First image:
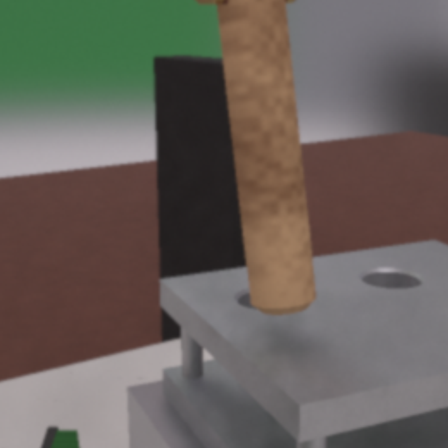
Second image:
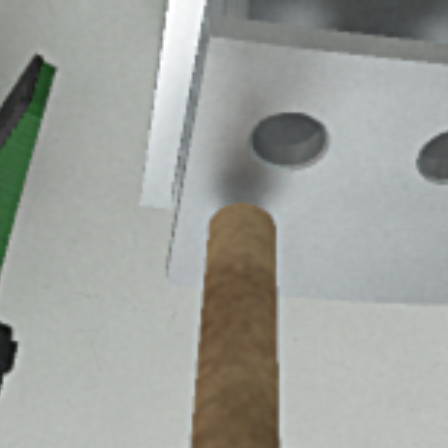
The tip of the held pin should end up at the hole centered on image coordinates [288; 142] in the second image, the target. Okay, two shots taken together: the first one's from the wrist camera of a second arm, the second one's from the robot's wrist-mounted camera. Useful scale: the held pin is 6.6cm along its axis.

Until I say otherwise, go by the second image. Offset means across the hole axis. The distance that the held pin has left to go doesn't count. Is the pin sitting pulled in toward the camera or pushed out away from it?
Pushed out away from the camera, 16.1 mm.

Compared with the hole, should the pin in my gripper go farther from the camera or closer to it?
It should go closer to the camera.

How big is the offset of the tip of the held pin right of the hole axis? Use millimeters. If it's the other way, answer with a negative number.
-8.9

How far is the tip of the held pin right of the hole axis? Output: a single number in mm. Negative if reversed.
-8.9

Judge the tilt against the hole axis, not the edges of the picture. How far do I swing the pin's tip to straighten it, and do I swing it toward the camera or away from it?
9°, toward the camera

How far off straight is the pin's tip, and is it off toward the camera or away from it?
9°, away from the camera

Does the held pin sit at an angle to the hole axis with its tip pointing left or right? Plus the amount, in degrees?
right, 1°
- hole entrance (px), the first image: [268, 297]
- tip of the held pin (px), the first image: [284, 308]
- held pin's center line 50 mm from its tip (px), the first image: [255, 39]
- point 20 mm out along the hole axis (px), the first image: [269, 206]
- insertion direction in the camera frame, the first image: [0.01, 0.97, 0.26]
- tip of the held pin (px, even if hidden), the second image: [242, 223]
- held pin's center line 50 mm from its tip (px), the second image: [235, 432]
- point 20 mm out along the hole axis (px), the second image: [294, 224]
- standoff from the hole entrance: 4.6 mm
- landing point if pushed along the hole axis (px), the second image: [242, 205]
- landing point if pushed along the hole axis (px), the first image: [284, 331]
